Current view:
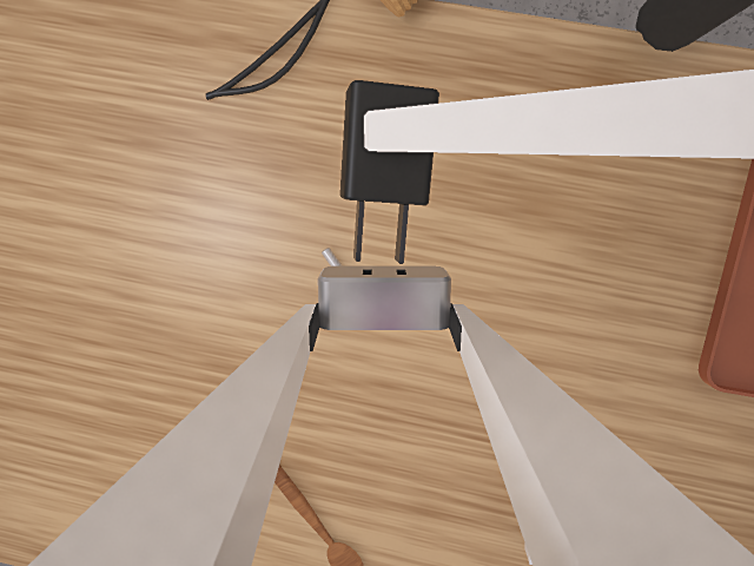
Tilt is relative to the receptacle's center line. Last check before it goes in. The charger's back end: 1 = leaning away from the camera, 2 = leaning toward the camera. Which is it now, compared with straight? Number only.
1

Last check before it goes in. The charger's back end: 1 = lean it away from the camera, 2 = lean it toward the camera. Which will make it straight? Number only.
2

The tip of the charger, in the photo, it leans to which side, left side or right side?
left

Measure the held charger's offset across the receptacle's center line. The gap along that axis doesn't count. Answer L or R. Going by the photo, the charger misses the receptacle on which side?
L

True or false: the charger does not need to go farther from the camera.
False
